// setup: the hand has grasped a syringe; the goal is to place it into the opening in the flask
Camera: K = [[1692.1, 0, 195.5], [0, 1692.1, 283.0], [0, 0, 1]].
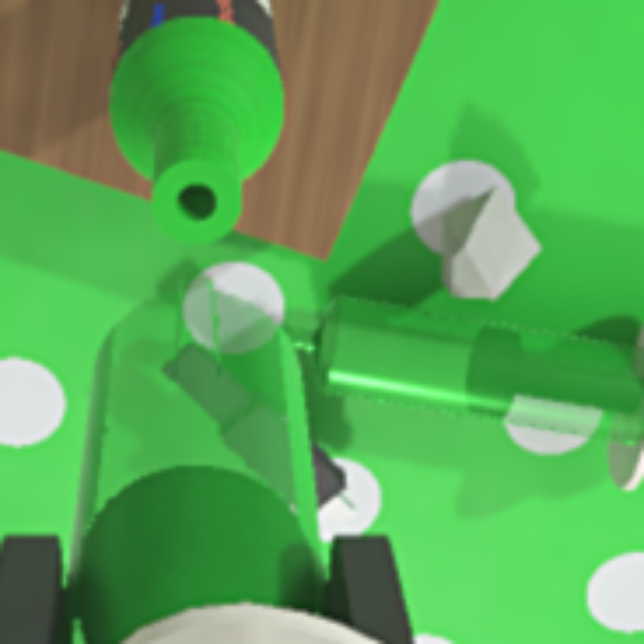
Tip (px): (196, 288)
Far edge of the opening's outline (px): (196, 221)
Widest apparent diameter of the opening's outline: 41 px
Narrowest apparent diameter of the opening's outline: 38 px
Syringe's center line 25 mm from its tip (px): (196, 404)
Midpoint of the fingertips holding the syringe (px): (195, 614)
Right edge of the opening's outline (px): (217, 202)
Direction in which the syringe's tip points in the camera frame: [0.00, -0.40, 0.92]
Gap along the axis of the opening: 24 mm
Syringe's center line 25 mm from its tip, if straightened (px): (197, 407)
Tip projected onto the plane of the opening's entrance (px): (196, 202)
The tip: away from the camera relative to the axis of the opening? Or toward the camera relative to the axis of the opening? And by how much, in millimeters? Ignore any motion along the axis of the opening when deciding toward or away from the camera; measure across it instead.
0 mm
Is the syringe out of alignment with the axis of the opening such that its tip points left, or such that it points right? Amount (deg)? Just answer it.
0°
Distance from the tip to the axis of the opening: 0 mm
